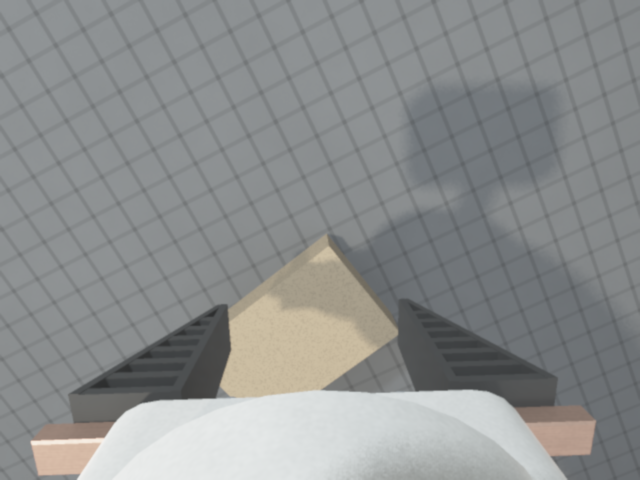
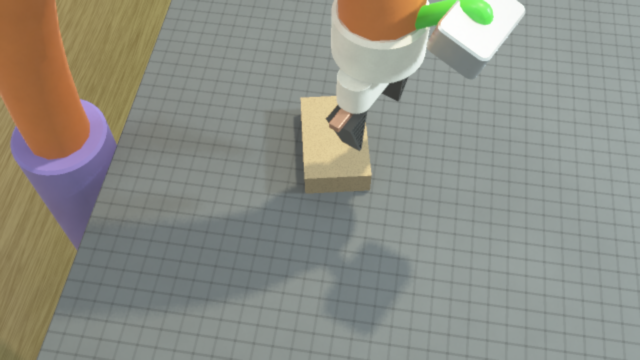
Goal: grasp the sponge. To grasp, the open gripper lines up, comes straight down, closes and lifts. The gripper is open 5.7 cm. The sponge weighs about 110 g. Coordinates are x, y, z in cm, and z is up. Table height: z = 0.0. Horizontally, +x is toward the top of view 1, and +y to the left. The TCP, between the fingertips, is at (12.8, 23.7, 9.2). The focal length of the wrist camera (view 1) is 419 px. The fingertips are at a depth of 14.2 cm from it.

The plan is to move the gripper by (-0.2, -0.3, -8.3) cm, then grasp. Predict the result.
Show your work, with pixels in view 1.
Open fingertips: (263, 260) and (370, 257)
Their height above the table: 0.9 cm
Way in: clear.
The fingers overlap it by 1.7 cm from their tips.
They meet a corner or a slope.
That's too steep for friction to hold.
Answer: It slips out as the fingers close.

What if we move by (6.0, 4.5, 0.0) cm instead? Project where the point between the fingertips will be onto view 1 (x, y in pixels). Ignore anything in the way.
(163, 142)

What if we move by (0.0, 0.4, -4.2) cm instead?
(304, 281)
